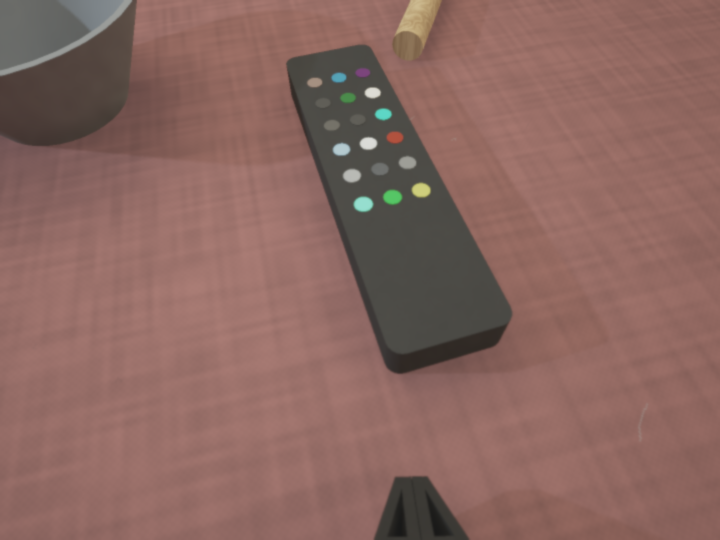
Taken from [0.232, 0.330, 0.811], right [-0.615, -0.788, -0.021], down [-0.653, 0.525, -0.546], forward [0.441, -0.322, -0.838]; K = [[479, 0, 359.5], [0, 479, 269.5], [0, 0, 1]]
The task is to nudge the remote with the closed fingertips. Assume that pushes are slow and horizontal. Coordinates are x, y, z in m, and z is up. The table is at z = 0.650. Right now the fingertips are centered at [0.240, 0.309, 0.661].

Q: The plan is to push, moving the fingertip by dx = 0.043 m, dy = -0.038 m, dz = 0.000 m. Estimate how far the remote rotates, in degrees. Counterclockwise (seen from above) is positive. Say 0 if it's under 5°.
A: 0

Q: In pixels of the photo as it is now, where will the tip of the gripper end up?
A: [412, 320]

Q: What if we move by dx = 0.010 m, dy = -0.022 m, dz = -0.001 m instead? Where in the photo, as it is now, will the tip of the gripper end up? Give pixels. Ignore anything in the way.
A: [442, 424]
